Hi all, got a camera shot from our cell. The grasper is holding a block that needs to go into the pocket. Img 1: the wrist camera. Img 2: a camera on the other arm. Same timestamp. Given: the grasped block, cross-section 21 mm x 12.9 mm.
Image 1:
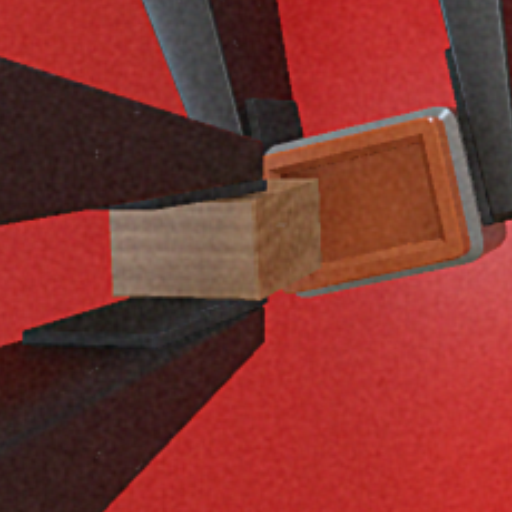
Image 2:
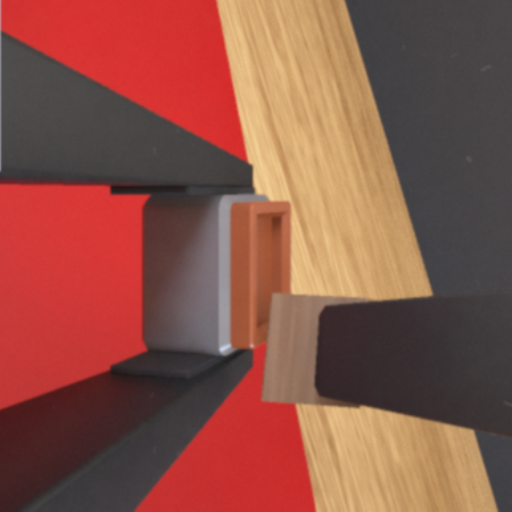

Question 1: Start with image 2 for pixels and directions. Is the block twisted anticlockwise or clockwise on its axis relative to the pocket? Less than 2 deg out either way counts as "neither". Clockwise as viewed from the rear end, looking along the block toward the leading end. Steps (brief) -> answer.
Across its leading end, its midline runs from [271, 397] to [280, 294]
Matched to the pocket, that would run from [274, 394] to [277, 295]
So it's rolled about 12° clockwise
So: Clockwise
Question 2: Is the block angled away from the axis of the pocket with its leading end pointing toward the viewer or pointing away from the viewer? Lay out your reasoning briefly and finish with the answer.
If it were straight, the block would be seen about 68° from end-on
It's seen about 71° from end-on
Its rear end leans 71 - 68 = 3° away from the viewer, so its leading end points toward the viewer
So: Toward
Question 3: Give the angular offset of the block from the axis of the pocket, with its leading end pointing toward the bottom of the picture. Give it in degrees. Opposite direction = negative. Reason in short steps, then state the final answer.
Leading end at [276, 344]
10 mm back along its center line: [322, 347]
If it were straight, that would be at [321, 347]
The difference has a component of 0.7 px toward the bottom of the picture
At about 4.97 px/mm, that's 0.7 / 4.97 = 0.1 mm
Its rear end leans asin(0.1 / 10) = 1° that way, so its leading end points toward the top of the picture
So: -1
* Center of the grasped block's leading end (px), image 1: [255, 222]
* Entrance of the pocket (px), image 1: [355, 206]
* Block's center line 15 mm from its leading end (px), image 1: [202, 241]
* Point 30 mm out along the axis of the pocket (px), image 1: [263, 230]
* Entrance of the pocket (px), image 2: [273, 270]
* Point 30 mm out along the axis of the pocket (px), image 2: [412, 273]
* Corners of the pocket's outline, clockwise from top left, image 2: [259, 219], [286, 216], [286, 315], [259, 329]
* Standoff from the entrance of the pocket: 1.0 mm
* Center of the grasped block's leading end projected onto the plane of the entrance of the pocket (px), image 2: [271, 344]
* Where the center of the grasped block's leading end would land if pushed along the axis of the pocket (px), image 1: [258, 222]
